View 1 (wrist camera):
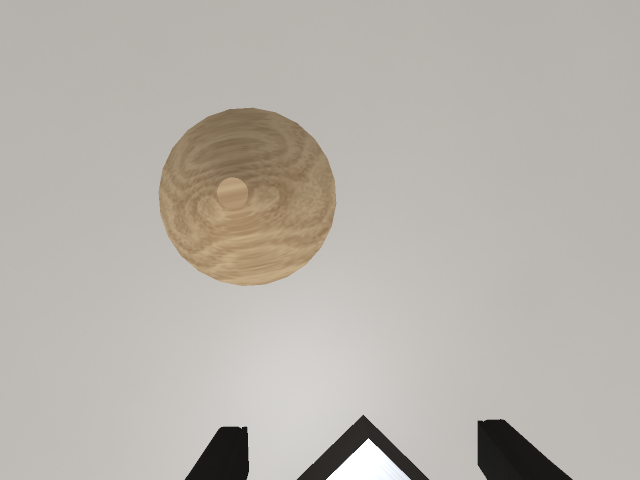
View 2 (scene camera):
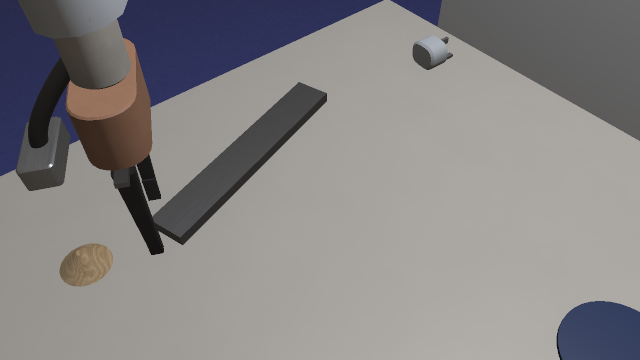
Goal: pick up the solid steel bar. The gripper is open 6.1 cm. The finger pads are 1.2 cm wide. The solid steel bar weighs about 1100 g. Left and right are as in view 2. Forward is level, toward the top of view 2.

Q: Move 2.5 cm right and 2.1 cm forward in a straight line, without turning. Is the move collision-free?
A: No.
